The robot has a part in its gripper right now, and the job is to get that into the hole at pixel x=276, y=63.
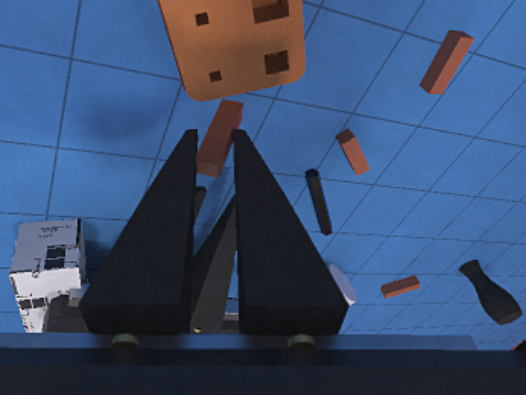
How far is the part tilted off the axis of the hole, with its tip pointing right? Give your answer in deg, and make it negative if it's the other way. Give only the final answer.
24

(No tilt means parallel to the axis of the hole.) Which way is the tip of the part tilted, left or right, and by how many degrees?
Right, 24 degrees

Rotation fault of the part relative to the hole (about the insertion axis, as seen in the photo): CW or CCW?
CW

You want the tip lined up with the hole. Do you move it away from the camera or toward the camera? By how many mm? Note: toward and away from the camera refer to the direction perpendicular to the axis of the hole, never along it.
6 mm toward

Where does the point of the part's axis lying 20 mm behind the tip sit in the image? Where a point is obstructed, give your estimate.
(217, 143)

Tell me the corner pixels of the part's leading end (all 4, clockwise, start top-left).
(222, 98), (243, 102), (242, 117), (222, 113)

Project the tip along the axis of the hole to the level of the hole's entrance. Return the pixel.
(229, 90)

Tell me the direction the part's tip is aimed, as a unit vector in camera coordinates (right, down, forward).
[0.31, -0.69, 0.65]

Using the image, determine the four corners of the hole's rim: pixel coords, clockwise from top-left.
(264, 55), (287, 50), (289, 70), (266, 75)

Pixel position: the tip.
(232, 108)

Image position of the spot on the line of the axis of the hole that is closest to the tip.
(283, 80)

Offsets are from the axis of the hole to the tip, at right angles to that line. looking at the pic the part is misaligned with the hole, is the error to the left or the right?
to the left

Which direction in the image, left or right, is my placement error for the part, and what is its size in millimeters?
Left, 22 mm

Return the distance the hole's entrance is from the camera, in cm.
16.7 cm
